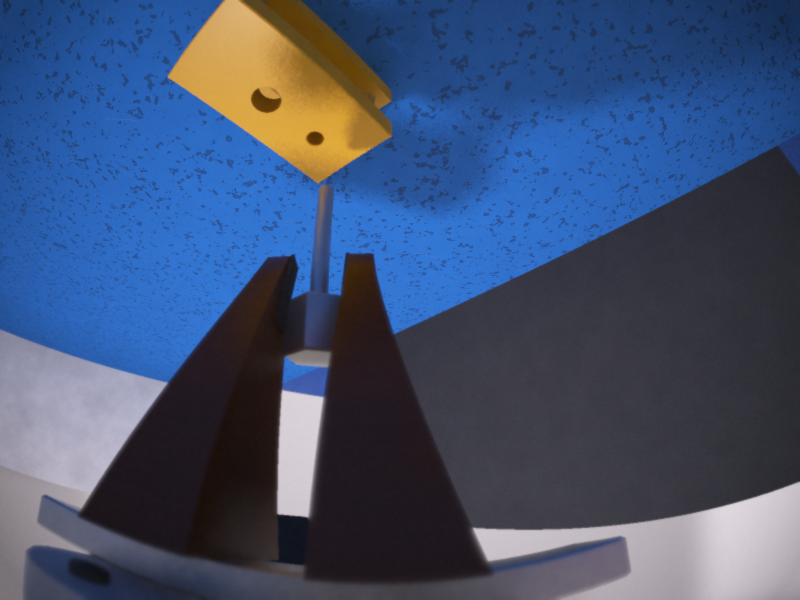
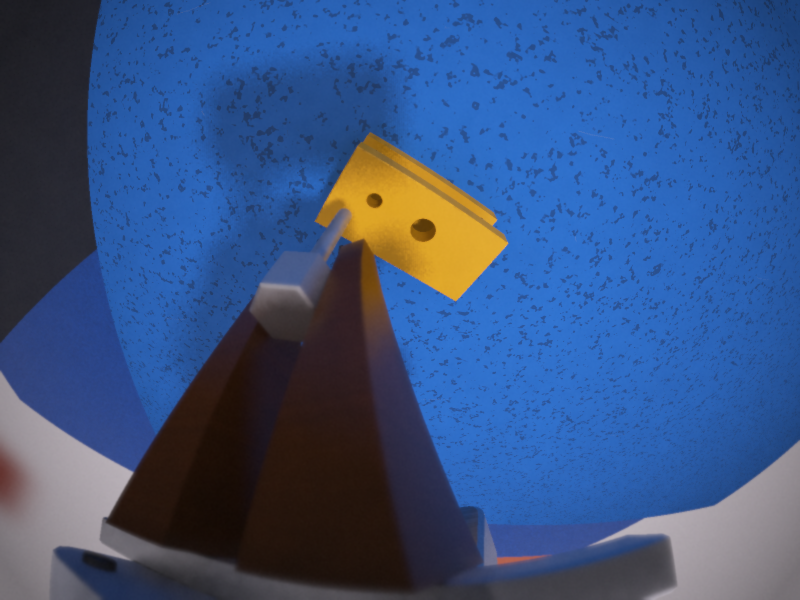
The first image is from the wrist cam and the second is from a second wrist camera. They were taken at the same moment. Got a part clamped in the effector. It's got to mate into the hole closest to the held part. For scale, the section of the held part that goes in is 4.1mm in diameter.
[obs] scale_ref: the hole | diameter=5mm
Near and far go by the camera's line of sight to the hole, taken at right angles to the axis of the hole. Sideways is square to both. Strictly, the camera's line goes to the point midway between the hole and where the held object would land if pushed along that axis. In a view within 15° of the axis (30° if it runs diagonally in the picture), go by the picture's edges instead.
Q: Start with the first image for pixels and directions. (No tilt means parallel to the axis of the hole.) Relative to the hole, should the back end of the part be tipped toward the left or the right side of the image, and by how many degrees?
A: Toward the left side, 2 degrees

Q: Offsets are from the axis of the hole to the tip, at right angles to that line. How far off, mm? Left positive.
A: -5.8 mm

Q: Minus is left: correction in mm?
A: -5.8 mm

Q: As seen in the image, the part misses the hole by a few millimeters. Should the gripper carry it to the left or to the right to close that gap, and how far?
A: To the left, 5.8 mm

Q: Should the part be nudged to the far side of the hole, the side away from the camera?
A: No

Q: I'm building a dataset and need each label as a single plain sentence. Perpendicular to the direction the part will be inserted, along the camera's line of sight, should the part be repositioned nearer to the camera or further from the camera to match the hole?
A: It should be repositioned nearer to the camera.
